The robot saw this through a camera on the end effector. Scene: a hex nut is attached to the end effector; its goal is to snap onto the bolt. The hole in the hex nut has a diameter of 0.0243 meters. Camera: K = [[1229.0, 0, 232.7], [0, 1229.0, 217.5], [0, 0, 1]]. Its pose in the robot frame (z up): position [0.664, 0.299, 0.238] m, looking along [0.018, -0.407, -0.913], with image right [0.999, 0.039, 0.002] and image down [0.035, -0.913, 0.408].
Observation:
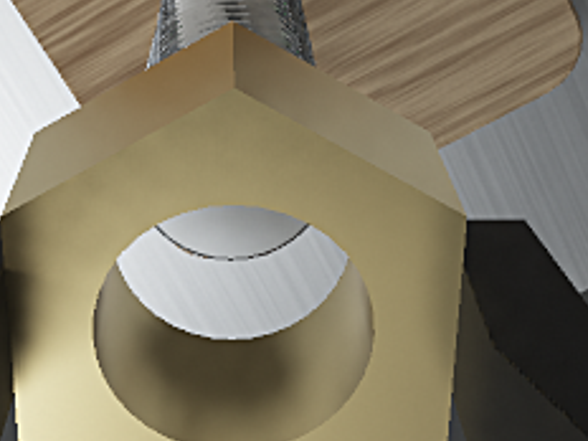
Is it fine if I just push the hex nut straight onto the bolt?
Yes. It's lined up and straight, so push it straight on.
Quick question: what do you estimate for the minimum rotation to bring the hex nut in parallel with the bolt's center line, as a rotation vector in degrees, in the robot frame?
[0, 0, 0]
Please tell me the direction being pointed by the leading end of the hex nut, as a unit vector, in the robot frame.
[0.00, 0.00, -1.00]
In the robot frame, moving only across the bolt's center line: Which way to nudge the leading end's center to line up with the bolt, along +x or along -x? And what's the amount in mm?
0 mm
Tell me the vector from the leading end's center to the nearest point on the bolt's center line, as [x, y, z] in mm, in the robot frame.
[-0.1, -0.1, 0.0]
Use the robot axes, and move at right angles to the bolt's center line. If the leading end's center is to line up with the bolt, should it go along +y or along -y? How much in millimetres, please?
0 mm
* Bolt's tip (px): x=231, y=172
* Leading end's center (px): x=232, y=234
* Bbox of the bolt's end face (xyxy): [136, 81, 326, 257]
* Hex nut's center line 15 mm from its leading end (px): x=233, y=304
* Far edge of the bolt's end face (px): x=231, y=257
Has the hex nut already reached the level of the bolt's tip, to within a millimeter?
No
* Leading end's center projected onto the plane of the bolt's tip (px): x=232, y=171
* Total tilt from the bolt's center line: 0°
